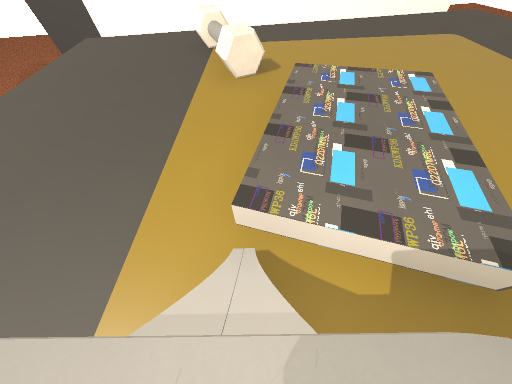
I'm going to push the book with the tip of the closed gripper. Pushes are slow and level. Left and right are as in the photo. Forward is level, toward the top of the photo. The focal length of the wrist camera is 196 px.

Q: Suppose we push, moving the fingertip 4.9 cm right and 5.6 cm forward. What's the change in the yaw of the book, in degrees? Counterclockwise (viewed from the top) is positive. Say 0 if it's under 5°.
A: 0

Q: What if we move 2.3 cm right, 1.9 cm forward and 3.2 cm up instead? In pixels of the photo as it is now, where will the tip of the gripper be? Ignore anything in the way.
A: (287, 193)

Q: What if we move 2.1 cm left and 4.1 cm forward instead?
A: (216, 197)
